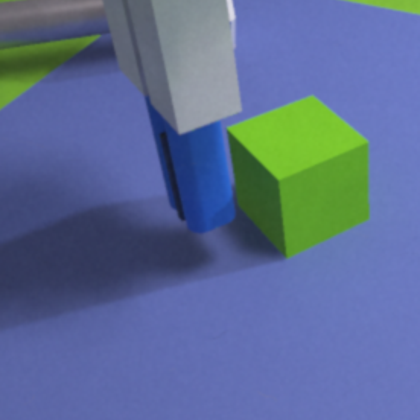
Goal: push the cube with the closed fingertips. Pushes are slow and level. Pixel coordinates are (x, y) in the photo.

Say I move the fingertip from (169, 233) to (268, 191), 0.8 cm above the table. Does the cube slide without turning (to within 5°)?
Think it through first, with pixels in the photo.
In the photo, it goes mostly right.
The center of mass is at (300, 175). Projected to the push's height, it's at (302, 199).
The push's line passes above the center of mass.
Pushing right, above the center of mass, turns it clockwise.
Answer: No.
